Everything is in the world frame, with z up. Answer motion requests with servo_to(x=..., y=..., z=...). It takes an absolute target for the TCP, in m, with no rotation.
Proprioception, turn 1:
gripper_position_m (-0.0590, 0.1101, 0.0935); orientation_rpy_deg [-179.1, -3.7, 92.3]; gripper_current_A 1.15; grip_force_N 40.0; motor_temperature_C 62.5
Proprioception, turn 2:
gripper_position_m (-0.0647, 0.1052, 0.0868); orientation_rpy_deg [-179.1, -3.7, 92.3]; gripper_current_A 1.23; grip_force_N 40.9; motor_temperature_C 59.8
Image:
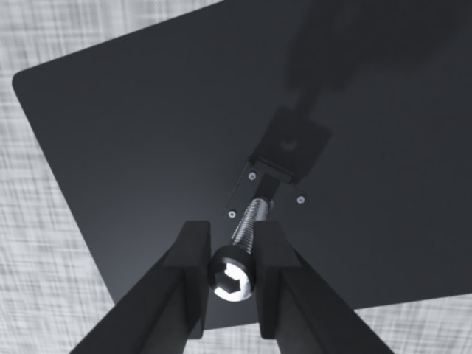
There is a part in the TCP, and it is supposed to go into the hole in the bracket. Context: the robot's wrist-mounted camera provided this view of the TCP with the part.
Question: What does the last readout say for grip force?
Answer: 40.9 N
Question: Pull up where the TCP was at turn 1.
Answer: (-0.0590, 0.1101, 0.0935)
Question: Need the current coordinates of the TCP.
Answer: (-0.0647, 0.1052, 0.0868)
